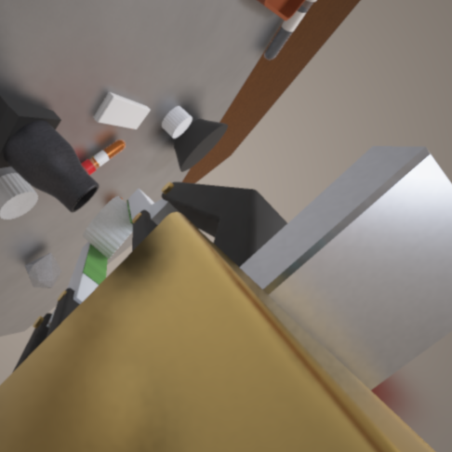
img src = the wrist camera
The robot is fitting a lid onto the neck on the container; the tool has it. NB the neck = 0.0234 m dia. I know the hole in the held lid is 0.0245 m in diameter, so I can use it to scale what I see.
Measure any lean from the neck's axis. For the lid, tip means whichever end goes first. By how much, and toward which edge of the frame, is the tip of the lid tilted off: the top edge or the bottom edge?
4° toward the bottom edge

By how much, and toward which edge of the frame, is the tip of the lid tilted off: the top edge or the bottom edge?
4° toward the bottom edge

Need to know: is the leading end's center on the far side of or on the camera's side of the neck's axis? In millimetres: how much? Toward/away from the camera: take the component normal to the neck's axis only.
Hard to tell from this view: probably between 7.0 mm to the camera's side and 5.0 mm to the far side. A closer look or another angle would help.
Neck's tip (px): (85, 198)
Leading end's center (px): (100, 216)
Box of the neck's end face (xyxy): [71, 185, 99, 212]
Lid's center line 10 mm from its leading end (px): (114, 227)
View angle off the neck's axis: 78°
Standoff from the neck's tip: 14.4 mm
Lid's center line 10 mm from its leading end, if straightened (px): (113, 228)
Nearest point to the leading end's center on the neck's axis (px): (102, 215)
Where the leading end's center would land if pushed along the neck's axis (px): (82, 198)
